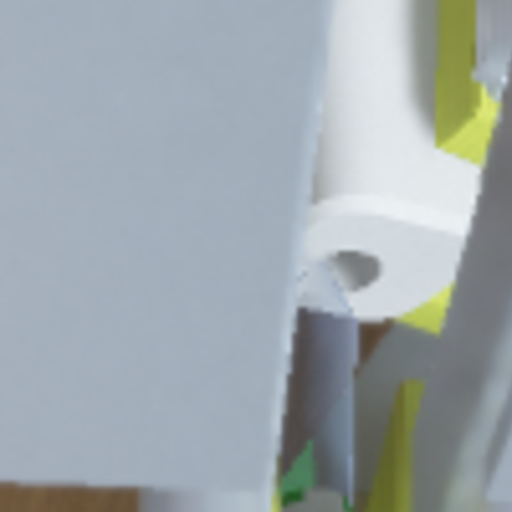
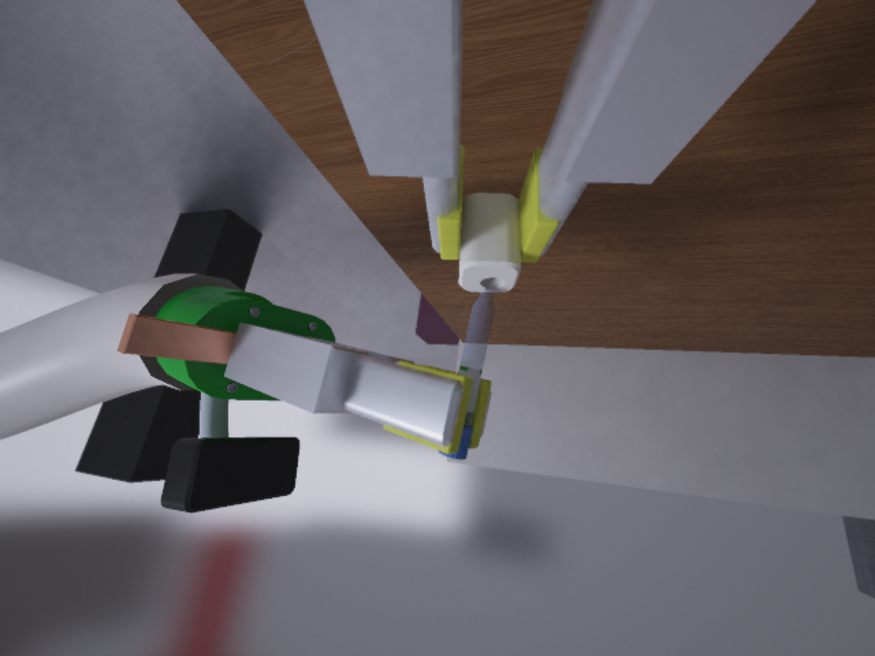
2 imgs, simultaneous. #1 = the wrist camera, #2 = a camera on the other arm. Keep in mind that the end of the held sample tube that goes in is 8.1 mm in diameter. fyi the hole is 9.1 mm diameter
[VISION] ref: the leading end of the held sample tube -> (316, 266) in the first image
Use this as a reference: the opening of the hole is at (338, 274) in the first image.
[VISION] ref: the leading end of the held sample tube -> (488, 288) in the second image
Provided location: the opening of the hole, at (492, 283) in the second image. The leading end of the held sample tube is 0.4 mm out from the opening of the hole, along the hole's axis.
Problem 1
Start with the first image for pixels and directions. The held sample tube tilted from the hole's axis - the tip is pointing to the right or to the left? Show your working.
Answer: Tip at (316, 266)
20 mm back along its center line: (312, 430)
If it were straight, that would be at (327, 457)
The difference has a component of 13.0 px to the left
At about 9.98 px/mm, that's 13.0 / 9.98 = 1.3 mm
Its rear end leans asin(1.3 / 20) = 4° that way, so its tip points to the right
Answer: Right

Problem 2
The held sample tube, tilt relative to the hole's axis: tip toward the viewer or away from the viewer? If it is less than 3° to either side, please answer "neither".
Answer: Away

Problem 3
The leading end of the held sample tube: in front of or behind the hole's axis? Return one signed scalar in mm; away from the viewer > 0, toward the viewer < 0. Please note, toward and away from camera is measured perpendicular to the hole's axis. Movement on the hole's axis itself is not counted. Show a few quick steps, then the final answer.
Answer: The first image: tip at (316, 266), hole at (338, 274)
The second image: tip at (488, 288), hole at (492, 283)
Let g be the gap along the axis, d the offset away from the first image's camera, and s the offset to the right in the first image
s ≈ -2.2 mm
In the first image it looks -1.1 mm out along the axis: 0.89 g + 0.45 d = -1.1
In the second image it looks -1.6 mm across the axis (right is positive): 0.86 d - 0.51 s = -1.6
Solving: g = 0.4 mm, d = -3.2 mm
Answer: -3.2

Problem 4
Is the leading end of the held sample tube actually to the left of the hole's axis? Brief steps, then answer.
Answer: Tip at (316, 266), hole at (338, 274)
Gap along the axis ≈ 0.4 mm
Pushed straight in, it lands at (316, 261)
Its miss has a component of 21.6 px to the left
Scale that way ≈ 9.71 px/mm
Offset = 21.6 / 9.71 = 2.2 mm
Answer: Yes
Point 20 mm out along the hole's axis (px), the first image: (349, 461)
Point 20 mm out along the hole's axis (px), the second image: (492, 337)
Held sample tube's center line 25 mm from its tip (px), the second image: (473, 355)
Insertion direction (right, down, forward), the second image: [0.05, -0.94, 0.34]
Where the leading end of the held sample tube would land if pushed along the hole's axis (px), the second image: (488, 287)

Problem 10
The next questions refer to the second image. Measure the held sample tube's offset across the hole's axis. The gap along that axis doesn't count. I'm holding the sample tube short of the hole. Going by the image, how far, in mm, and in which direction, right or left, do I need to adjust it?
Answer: 1.6 mm, right

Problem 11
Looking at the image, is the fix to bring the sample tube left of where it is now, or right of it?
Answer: The fix is to bring it right.

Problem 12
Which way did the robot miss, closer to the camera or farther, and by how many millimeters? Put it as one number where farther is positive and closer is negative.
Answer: +3.6 mm

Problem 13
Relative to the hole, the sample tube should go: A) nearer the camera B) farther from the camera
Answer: A
